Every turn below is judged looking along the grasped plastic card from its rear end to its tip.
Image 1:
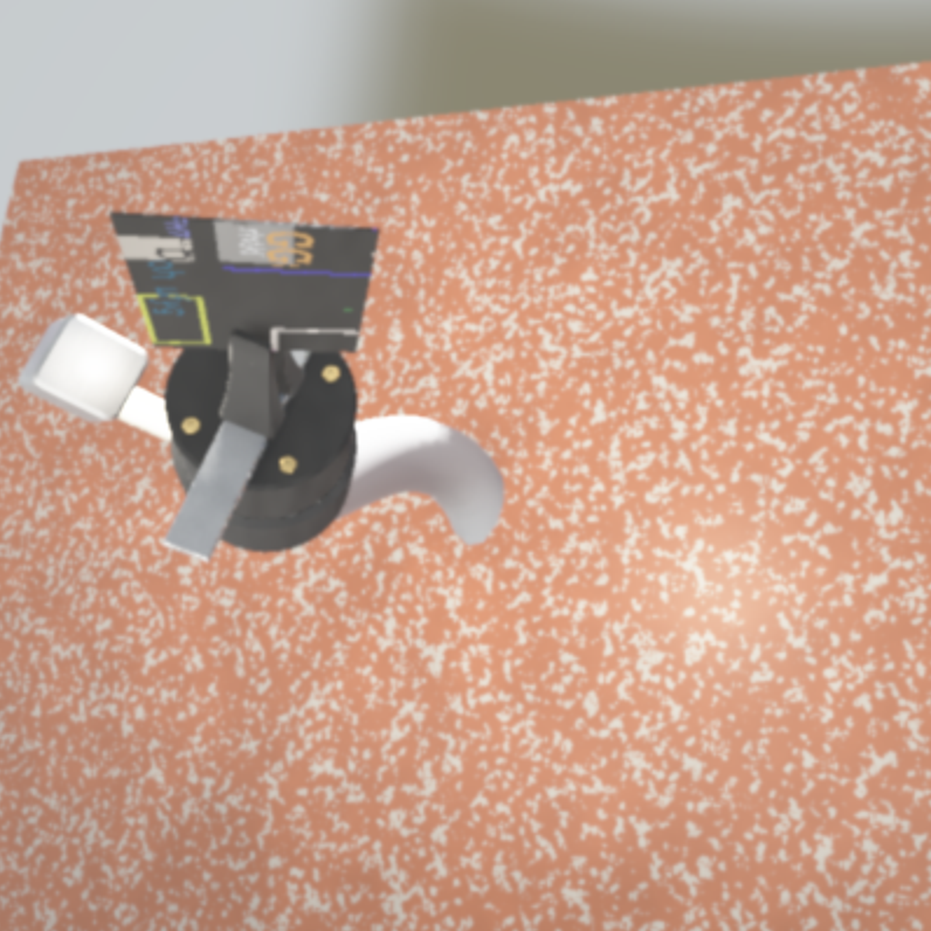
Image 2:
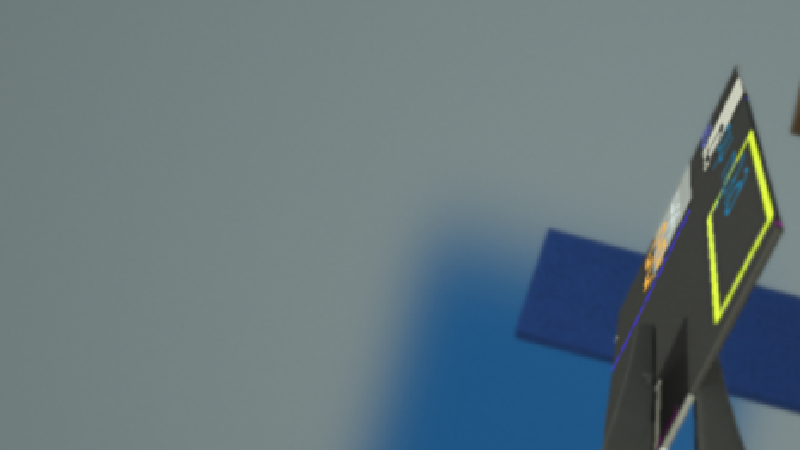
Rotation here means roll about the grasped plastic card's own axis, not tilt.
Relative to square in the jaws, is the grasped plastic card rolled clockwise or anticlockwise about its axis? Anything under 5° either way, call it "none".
clockwise
